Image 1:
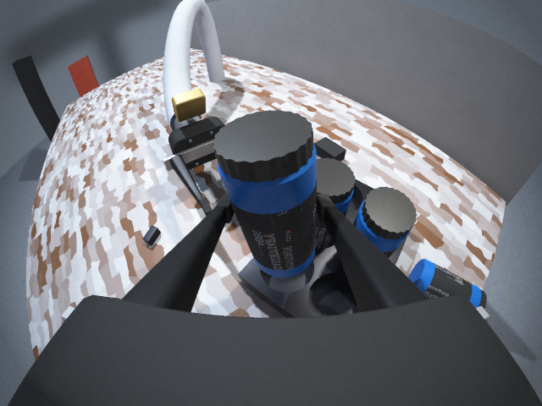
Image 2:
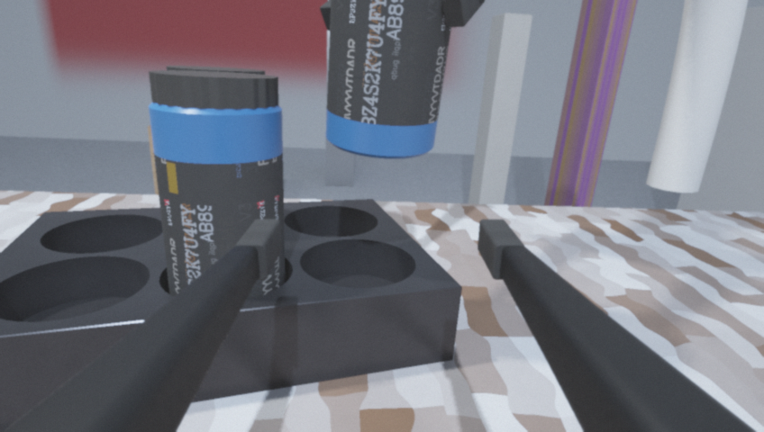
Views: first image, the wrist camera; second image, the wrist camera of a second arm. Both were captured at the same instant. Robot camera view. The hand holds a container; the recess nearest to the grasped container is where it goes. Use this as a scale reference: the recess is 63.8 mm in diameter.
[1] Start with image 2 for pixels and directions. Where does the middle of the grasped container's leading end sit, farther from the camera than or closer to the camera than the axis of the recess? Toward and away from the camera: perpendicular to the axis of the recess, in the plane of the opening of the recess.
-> Farther

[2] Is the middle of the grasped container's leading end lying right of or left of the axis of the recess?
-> Right

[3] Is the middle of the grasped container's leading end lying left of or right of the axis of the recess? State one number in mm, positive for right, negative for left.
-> 8.3

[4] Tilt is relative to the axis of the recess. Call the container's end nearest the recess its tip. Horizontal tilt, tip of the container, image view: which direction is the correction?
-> Right

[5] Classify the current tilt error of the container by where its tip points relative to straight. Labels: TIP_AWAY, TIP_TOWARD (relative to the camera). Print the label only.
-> TIP_AWAY

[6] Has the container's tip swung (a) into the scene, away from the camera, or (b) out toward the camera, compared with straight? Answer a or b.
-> a

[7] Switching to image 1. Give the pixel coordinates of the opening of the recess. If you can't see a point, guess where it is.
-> x=287, y=266

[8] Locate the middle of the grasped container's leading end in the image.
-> x=284, y=250

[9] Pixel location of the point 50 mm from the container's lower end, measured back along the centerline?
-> x=277, y=215

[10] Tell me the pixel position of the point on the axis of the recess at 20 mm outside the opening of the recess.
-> x=287, y=259

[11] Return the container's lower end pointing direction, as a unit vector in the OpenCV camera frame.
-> [0.13, 0.69, 0.71]

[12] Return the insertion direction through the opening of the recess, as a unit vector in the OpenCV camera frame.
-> [0.04, 0.64, 0.77]

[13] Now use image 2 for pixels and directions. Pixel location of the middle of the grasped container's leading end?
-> x=379, y=142

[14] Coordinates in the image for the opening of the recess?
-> x=358, y=260

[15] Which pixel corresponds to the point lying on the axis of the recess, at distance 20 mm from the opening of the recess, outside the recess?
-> x=359, y=226

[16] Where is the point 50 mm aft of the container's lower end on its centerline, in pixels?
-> x=389, y=39

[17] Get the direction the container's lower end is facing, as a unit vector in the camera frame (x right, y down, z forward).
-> [-0.09, 0.89, 0.44]

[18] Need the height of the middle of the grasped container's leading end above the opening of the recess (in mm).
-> 64.6 mm

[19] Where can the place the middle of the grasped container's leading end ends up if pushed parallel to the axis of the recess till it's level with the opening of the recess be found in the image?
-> x=373, y=257

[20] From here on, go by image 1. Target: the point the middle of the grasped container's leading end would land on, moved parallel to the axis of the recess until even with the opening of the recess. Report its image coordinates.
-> x=284, y=274

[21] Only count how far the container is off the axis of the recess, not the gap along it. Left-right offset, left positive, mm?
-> 3.3 mm

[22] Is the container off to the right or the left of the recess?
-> It's off to the left.
